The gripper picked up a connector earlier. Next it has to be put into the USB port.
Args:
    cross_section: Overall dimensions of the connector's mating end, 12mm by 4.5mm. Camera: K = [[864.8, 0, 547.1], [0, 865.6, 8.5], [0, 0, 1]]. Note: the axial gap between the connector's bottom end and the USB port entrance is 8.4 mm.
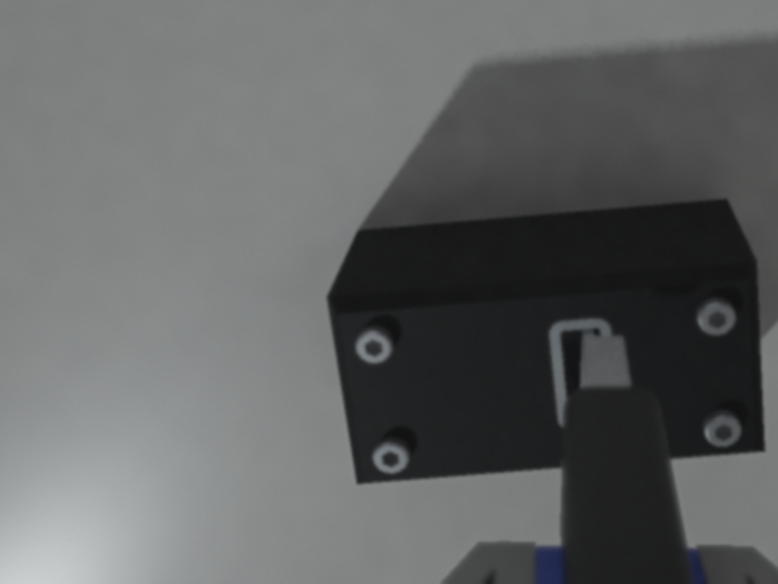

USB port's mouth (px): (584, 375)
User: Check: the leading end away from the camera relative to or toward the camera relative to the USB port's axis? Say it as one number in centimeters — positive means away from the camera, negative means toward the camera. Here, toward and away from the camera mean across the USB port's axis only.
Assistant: -0.47
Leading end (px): (601, 383)
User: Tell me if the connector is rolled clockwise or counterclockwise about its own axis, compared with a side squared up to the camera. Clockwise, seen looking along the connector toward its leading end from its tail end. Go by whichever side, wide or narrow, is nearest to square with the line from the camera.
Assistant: Clockwise
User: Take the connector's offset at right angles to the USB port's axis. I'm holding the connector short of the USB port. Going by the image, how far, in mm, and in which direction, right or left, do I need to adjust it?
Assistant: 1.9 mm, left
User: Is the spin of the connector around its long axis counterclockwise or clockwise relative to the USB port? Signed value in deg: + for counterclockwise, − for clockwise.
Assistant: -6
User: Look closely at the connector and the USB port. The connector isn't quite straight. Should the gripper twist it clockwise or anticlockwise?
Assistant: anticlockwise
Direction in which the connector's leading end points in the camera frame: [0.00, -0.21, 0.98]
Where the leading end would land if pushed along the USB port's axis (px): (597, 339)
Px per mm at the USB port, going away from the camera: 7.4
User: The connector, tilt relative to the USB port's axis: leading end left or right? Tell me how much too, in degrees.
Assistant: 0 degrees
